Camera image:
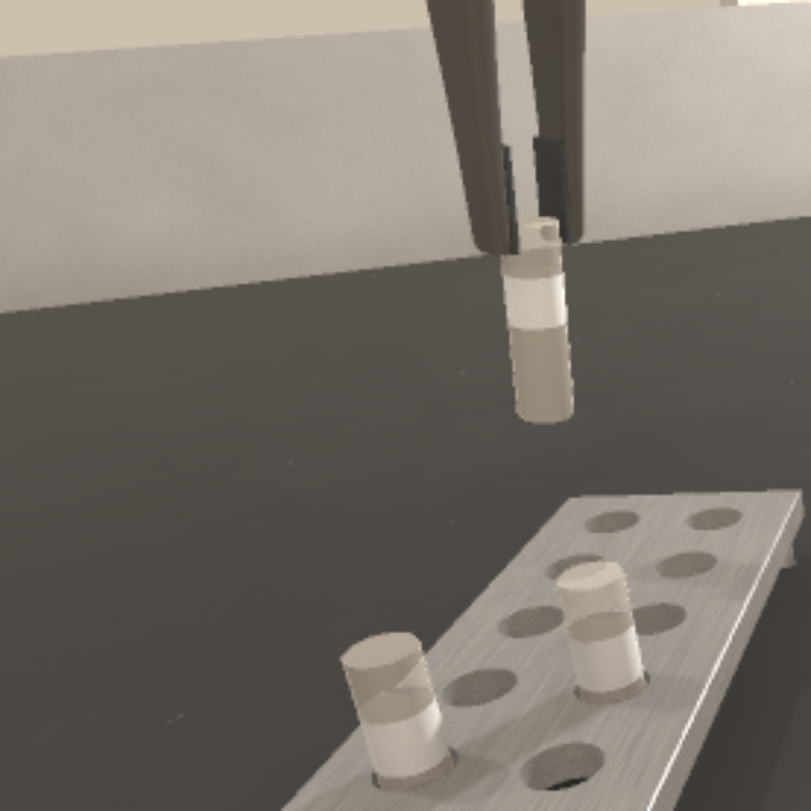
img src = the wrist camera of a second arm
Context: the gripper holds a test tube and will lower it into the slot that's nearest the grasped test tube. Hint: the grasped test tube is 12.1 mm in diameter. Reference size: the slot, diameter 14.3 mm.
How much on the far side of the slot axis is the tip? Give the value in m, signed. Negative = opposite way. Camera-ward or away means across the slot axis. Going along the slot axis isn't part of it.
0.0019

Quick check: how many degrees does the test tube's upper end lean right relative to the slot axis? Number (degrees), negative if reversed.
6

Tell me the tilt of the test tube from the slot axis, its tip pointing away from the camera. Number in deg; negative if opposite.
3

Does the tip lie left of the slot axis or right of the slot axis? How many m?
Right, 0.0006 m
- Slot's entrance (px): [575, 567]
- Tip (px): [546, 415]
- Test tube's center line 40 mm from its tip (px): [529, 234]
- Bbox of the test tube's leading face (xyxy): [520, 407, 571, 423]
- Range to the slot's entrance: 29.5 cm
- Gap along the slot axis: 0.0370 m
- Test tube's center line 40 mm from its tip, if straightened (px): [508, 233]
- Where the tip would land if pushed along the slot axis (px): [577, 563]
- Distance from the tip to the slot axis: 0.0020 m
